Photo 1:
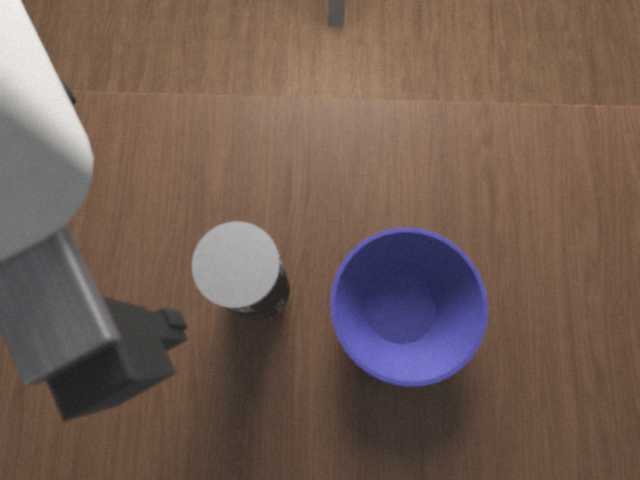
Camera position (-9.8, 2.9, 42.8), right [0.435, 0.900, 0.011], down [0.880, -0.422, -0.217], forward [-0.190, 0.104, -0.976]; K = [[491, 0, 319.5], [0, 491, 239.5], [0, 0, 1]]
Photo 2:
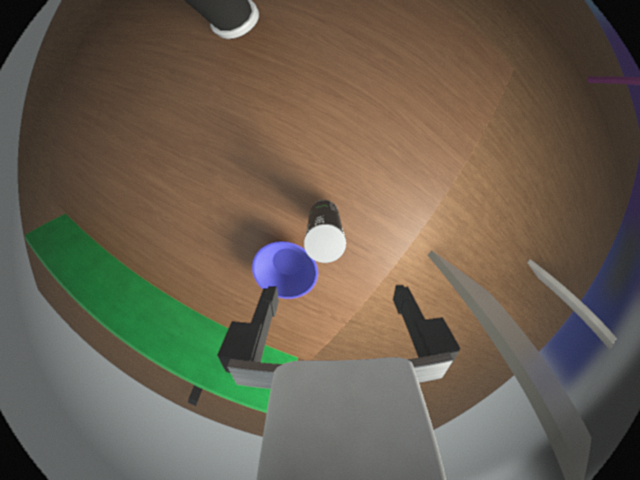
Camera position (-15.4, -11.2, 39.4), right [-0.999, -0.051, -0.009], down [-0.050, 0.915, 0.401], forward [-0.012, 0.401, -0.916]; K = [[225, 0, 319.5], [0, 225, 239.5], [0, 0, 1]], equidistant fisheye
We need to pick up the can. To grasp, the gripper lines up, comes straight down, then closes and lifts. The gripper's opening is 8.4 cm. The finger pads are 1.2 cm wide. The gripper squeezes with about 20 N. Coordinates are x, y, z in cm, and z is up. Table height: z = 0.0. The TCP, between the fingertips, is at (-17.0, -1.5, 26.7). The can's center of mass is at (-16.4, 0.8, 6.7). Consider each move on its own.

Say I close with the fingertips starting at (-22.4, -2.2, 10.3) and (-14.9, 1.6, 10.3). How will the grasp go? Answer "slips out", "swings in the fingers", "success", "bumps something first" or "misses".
bumps something first

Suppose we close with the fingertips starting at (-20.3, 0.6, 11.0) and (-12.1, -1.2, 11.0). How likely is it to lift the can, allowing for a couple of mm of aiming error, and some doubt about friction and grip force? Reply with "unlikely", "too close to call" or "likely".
likely

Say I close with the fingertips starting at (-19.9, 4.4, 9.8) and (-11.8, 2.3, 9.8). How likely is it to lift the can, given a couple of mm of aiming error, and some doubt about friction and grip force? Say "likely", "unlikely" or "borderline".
unlikely

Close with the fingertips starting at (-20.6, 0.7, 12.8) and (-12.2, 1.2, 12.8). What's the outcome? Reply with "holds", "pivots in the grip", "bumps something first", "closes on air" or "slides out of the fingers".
holds

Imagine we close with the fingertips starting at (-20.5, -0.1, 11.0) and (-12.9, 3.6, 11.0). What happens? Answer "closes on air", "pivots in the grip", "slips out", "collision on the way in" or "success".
success

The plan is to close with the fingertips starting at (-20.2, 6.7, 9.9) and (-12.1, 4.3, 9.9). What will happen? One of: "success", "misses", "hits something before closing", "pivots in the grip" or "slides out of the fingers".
misses
